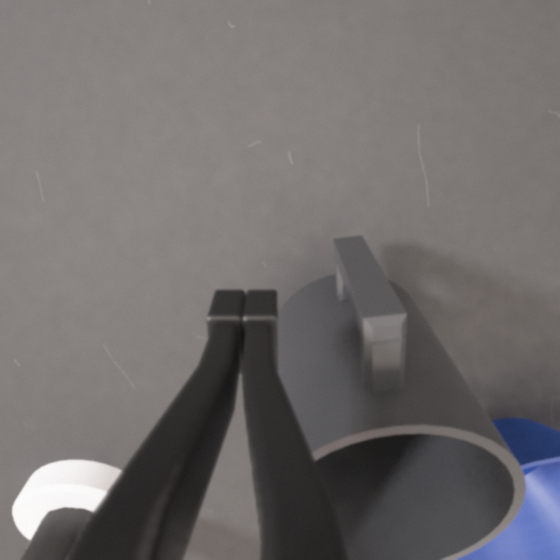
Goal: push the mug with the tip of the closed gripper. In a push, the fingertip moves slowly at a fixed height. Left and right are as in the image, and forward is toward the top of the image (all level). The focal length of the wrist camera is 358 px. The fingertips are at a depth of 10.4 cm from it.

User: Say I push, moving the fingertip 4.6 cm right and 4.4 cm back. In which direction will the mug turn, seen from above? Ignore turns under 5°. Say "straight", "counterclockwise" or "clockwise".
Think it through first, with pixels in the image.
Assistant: The push goes from (247, 316) to (383, 420).
In the image, it goes mostly right.
The center of mass is at (360, 382). Projected to the push's height, it's at (379, 450).
The push's line passes above the center of mass.
Pushing right, above the center of mass, turns it clockwise.
Answer: clockwise
